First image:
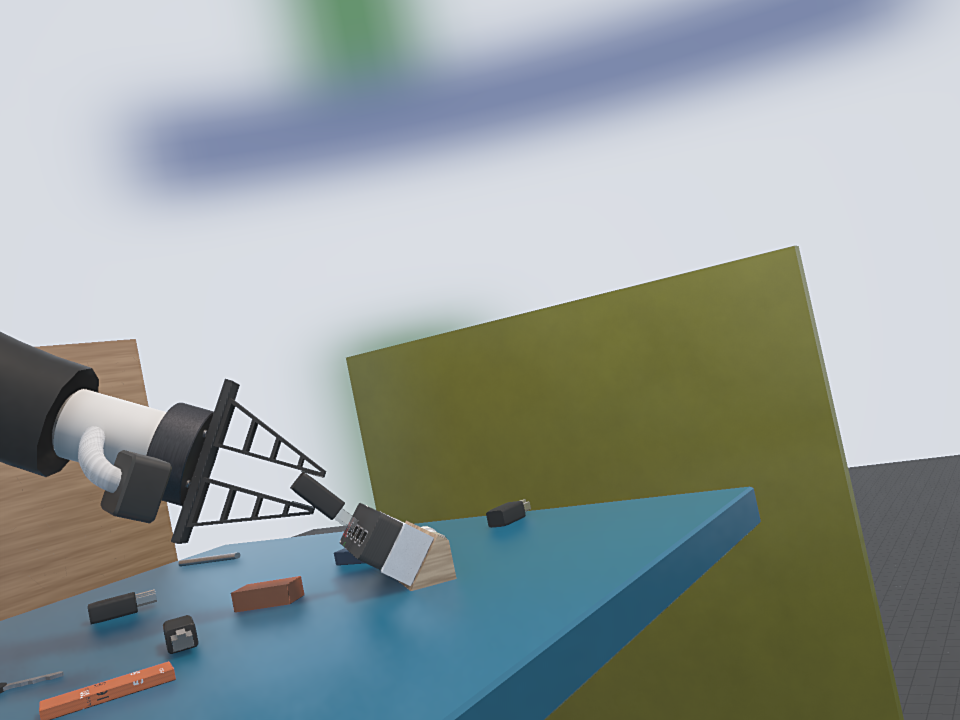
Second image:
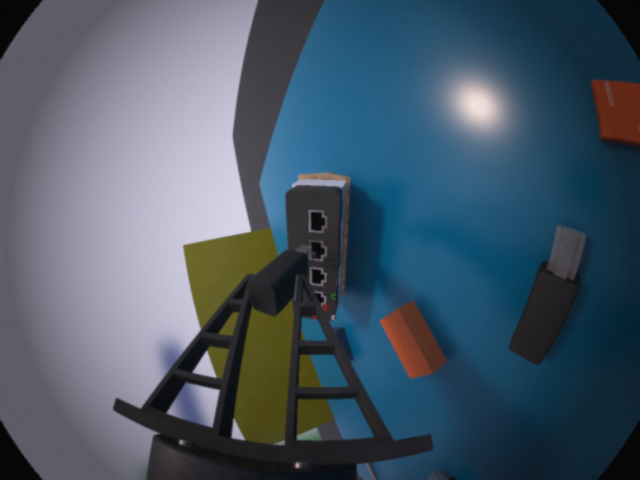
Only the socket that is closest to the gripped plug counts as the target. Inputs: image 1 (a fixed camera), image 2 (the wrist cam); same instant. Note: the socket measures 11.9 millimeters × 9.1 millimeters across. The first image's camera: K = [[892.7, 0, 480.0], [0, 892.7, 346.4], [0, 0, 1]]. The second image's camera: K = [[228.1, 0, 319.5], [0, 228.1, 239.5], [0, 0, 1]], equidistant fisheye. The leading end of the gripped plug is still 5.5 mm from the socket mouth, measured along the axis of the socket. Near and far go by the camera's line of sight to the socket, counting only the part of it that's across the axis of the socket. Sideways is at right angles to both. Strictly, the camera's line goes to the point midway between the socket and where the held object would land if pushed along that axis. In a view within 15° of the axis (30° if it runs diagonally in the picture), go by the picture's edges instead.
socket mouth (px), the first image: (359, 533)
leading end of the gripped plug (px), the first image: (354, 524)
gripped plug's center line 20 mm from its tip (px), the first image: (331, 506)
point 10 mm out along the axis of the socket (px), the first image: (346, 527)
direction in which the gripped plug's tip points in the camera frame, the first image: [0.76, 0.63, 0.17]
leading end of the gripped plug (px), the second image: (307, 253)
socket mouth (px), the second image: (316, 250)
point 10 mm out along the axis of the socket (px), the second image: (312, 258)
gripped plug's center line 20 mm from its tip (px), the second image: (292, 269)
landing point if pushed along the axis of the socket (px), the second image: (309, 250)
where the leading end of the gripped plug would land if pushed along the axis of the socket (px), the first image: (362, 527)
